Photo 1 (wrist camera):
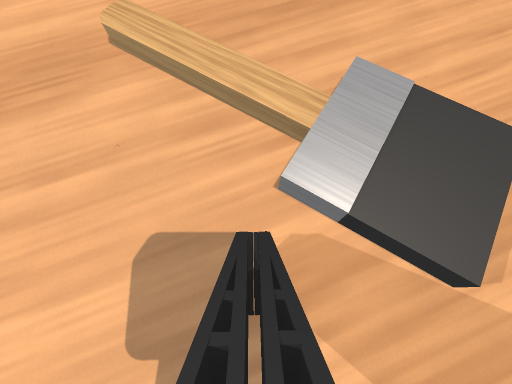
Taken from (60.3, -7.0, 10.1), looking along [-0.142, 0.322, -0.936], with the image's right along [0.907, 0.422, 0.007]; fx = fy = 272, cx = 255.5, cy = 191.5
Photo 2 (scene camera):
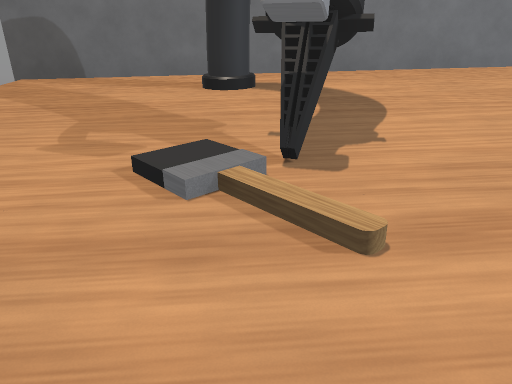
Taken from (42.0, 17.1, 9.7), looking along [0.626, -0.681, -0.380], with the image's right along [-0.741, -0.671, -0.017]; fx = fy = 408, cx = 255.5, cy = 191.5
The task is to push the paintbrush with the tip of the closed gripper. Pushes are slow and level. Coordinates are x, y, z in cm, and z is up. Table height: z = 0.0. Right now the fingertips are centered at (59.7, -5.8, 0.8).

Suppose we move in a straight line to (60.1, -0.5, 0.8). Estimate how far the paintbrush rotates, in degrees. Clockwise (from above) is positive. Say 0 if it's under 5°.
0
